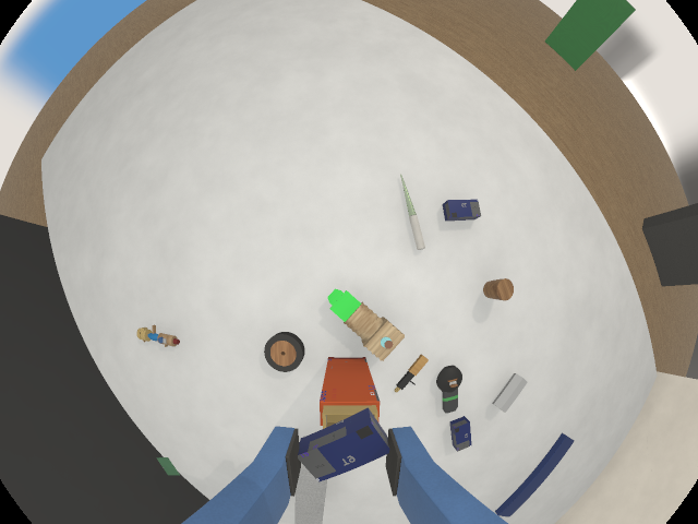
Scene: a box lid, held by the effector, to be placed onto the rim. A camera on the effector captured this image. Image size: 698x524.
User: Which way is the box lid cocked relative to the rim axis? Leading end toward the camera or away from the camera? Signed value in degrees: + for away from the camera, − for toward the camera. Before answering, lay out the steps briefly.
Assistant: If it were straight, the box lid would be seen about 34° from end-on
It's seen about 34° from end-on
Its back end leans 34 - 34 = 0°
Final answer: 0
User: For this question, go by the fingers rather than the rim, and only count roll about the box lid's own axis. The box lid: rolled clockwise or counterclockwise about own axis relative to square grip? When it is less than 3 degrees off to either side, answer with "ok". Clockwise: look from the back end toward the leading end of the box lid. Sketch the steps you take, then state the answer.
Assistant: Across its leading end, its midline runs from (311, 450) to (377, 421)
Square in the fingers, that would run from (305, 436) to (381, 436)
So it's rolled about 30° counterclockwise
Final answer: counterclockwise
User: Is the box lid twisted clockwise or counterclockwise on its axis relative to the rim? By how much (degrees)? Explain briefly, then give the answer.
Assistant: Across its leading end, its midline runs from (311, 450) to (377, 421)
Matched to the rim, that would run from (305, 436) to (381, 436)
So it's rolled about 30° counterclockwise
Final answer: counterclockwise, 30 degrees
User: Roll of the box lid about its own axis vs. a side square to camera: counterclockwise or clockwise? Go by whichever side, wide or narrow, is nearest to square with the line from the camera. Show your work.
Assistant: Across its leading end, its midline runs from (311, 450) to (377, 421)
Square to the camera, that would run from (305, 436) to (381, 436)
So it's rolled about 30° counterclockwise
Final answer: counterclockwise
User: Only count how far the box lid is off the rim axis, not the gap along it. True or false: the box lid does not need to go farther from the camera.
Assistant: False
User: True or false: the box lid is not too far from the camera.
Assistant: True
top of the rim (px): (350, 423)
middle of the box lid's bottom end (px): (343, 437)
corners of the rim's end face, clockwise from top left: (322, 413), (378, 413), (377, 431), (322, 431)
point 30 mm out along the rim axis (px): (352, 453)
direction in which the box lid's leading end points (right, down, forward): [-0.02, 0.10, 1.00]
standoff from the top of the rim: 23.1 mm
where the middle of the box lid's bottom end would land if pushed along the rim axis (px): (343, 415)
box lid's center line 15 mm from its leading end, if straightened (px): (343, 455)
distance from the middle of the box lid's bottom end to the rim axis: 6.5 mm
